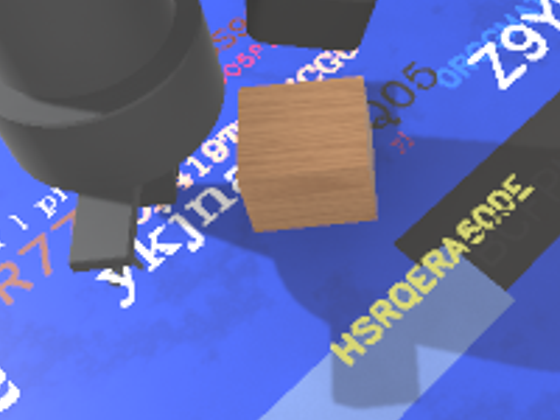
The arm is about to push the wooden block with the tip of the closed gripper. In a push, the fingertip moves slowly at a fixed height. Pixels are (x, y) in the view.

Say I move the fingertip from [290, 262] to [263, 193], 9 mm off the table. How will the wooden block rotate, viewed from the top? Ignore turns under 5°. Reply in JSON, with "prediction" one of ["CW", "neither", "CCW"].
{"prediction": "CW"}
